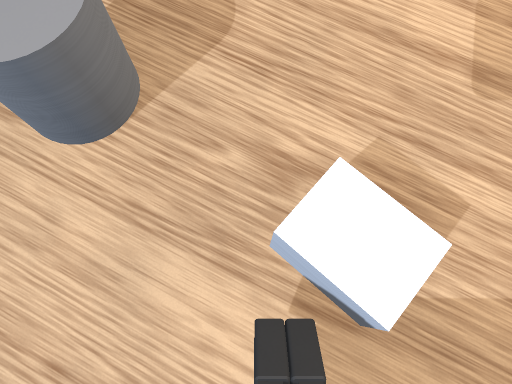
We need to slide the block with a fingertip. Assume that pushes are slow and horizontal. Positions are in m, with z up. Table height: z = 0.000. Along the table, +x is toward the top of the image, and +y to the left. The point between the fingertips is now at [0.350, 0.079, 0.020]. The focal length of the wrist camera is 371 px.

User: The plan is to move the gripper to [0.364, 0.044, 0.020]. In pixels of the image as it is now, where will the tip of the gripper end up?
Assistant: [384, 286]

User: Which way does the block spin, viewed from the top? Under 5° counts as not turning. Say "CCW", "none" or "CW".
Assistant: CCW

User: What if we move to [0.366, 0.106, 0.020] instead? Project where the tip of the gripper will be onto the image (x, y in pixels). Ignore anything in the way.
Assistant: [200, 281]
